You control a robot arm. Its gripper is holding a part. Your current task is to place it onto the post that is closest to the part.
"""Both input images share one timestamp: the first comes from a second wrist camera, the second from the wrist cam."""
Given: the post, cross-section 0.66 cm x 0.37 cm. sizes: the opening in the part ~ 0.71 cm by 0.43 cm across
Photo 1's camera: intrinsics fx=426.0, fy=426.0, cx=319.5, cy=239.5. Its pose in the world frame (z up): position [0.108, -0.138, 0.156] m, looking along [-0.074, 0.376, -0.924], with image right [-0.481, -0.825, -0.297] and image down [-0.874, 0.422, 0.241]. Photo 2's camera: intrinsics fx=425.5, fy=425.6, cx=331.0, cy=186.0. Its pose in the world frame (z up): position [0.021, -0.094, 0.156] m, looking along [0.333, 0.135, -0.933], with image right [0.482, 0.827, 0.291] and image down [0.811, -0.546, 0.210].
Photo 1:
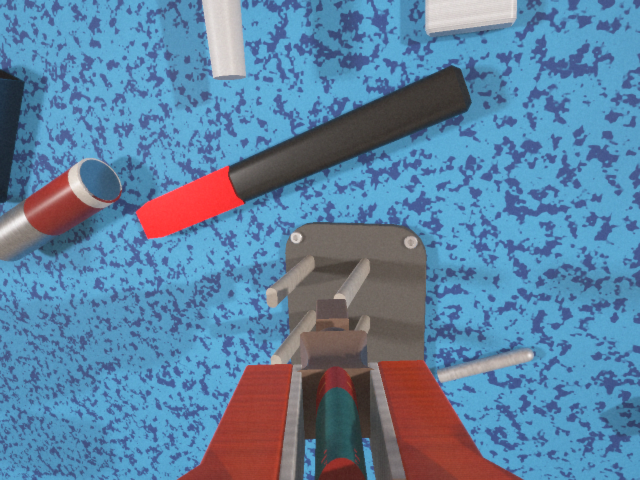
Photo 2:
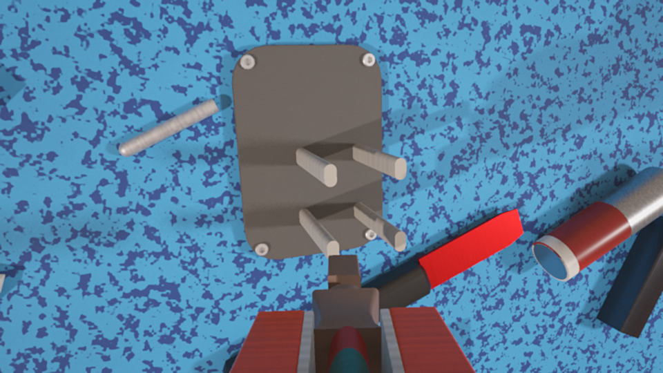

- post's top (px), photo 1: (339, 303)
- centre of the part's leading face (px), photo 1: (331, 317)
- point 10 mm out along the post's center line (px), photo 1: (330, 317)
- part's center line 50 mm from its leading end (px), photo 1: (339, 450)
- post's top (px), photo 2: (333, 251)
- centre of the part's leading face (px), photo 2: (343, 272)
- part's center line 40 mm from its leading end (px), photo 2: (348, 369)
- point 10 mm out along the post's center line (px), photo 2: (343, 264)
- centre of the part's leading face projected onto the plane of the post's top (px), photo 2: (329, 255)
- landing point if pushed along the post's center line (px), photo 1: (343, 300)
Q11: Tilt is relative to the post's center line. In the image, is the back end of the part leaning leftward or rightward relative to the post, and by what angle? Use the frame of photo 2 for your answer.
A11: Leftward, 17°
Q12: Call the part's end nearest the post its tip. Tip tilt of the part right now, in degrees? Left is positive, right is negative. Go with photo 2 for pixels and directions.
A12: -17°
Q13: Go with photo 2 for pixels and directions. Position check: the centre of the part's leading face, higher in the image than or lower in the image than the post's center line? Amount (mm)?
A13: lower, 1.4 mm
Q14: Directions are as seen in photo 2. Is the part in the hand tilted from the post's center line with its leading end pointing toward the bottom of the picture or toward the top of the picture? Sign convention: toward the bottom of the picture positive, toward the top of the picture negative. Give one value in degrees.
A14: -1
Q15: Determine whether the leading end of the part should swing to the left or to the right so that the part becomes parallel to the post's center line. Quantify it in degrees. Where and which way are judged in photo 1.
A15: right, 17°
